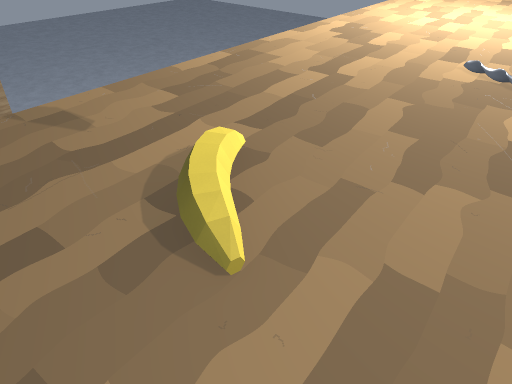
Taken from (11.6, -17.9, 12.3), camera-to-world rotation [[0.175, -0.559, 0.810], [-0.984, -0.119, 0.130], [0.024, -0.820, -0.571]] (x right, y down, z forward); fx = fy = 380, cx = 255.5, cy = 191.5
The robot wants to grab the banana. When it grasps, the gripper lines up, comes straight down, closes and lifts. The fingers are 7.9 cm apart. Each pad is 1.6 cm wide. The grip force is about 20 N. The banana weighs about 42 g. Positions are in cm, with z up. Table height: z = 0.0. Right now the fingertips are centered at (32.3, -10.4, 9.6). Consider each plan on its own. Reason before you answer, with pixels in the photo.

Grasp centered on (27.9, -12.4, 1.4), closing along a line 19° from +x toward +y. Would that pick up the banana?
Open fingertips: (198, 140) and (205, 221)
Their height above the table: 1.4 cm
Way in: a finger hits the banana at (210, 130).
Answer: No.

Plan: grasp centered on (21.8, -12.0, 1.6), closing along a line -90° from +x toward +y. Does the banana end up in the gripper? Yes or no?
Open fingertips: (59, 236) and (246, 264)
Their height above the table: 1.6 cm
Way in: clear.
Between the pads: nothing. They close 0.7 cm to the side of it.
Answer: No
